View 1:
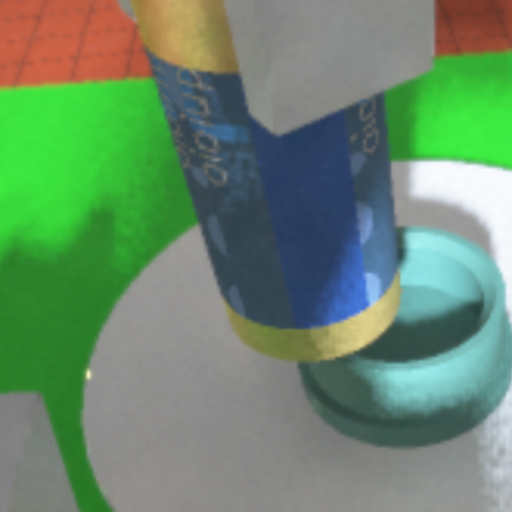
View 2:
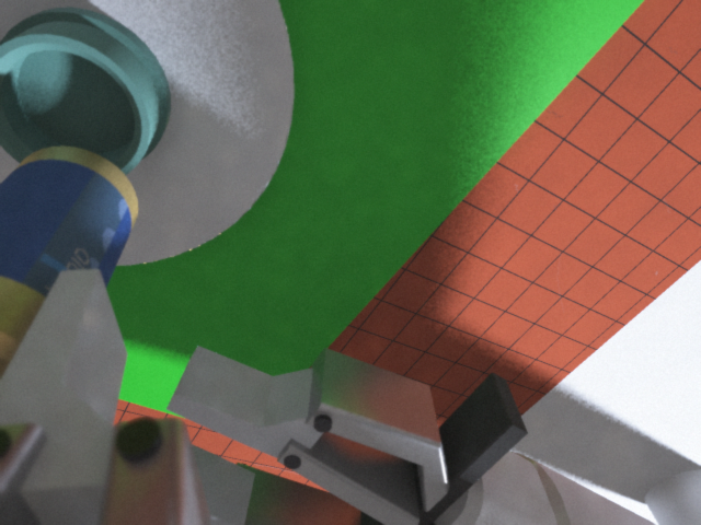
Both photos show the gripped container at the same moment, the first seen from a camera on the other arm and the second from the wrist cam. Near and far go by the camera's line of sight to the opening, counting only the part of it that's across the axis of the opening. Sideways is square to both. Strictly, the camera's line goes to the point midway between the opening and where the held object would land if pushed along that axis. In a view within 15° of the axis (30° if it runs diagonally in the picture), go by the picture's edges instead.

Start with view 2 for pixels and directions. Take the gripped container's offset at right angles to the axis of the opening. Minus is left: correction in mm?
-12.0 mm

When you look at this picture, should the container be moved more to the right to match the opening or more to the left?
left

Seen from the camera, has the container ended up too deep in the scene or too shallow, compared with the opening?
Too deep

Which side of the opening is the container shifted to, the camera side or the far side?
The far side, 11.6 mm.
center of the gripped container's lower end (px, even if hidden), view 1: [316, 307]
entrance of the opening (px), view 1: [401, 292]
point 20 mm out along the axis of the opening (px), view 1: [392, 198]
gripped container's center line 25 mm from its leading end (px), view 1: [290, 173]
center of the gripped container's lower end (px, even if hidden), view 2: [80, 195]
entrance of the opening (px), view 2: [67, 117]
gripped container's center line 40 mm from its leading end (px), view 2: [6, 307]
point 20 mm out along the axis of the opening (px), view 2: [33, 154]
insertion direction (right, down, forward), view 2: [-0.11, -0.58, 0.81]
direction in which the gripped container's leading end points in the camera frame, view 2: [-0.11, -0.58, 0.81]
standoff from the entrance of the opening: 7.4 mm
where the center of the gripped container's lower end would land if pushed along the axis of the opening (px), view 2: [89, 180]
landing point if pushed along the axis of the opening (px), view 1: [323, 339]
